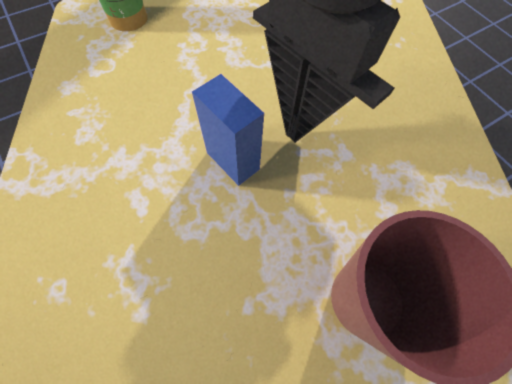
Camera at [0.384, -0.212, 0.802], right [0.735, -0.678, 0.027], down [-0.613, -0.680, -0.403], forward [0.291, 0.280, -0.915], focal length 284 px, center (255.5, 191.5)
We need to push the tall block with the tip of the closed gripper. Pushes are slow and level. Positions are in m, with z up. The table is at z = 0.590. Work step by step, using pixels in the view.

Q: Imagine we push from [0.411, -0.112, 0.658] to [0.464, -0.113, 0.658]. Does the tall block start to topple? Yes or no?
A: Center of mass: [230, 136]
Path: [168, 147] to [236, 101]
The push is 0.068 m up, and the edge of the base is 0.012 m past the center of mass.
Tipping takes table friction over about 0.2, and most tables have more.
Answer: Yes
